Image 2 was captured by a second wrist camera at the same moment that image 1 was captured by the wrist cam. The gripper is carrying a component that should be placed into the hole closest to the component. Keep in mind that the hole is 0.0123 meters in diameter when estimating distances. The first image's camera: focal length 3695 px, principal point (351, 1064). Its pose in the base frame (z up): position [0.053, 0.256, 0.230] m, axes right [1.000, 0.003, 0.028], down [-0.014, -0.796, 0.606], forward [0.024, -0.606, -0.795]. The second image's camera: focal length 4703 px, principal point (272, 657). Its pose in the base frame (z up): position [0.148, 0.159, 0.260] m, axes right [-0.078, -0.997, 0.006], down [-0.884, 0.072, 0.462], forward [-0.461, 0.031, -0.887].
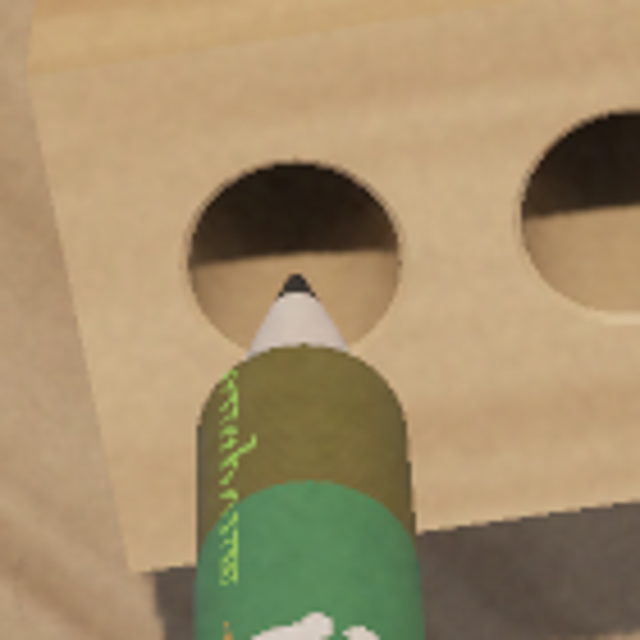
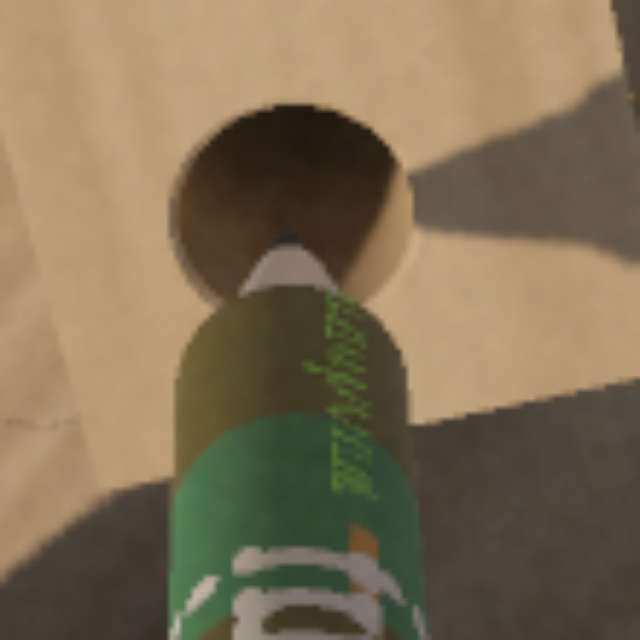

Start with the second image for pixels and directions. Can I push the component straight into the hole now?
Yes. It's lined up and straight, so slide it straight in.
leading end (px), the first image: (295, 283)
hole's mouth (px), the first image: (294, 267)
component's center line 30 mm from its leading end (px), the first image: (306, 543)
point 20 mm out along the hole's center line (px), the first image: (300, 430)
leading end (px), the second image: (288, 241)
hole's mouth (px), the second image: (295, 218)
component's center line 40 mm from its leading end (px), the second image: (296, 589)
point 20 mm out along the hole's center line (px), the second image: (300, 376)
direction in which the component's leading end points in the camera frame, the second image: [-0.01, -0.46, 0.89]
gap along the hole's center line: 3 mm
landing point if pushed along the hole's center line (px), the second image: (287, 219)
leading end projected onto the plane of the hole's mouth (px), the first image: (294, 260)
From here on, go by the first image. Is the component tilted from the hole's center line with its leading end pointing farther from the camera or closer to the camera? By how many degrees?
0°
